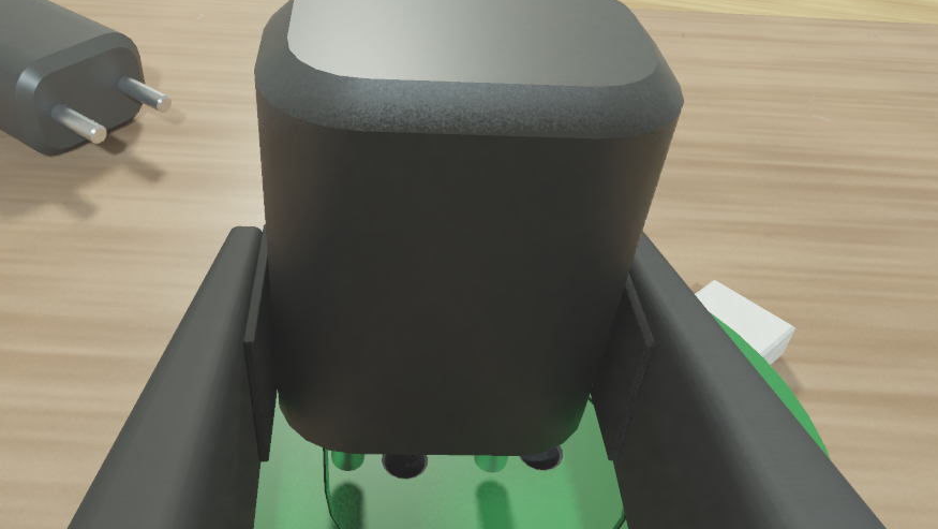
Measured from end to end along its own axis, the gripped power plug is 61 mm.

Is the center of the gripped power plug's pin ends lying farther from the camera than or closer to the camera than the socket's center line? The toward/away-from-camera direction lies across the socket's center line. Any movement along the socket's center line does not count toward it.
closer
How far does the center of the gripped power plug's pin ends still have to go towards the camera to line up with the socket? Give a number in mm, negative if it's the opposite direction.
-3.9
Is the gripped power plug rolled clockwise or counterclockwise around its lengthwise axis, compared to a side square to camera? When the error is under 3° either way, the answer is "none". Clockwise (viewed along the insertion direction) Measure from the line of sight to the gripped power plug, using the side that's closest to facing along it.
counterclockwise
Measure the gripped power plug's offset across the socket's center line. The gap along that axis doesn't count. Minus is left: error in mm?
-7.1 mm
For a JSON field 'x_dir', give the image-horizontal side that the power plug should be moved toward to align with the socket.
right
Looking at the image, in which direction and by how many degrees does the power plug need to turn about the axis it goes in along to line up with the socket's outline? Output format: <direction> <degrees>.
counterclockwise 4
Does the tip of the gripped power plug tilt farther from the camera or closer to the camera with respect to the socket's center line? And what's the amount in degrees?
1° farther
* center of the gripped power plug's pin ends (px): (419, 460)
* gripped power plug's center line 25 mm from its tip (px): (434, 328)
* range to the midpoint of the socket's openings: 11.5 cm
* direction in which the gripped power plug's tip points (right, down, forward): [-0.05, 0.75, 0.66]
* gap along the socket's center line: 2.5 mm
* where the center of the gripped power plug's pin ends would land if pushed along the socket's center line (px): (418, 471)
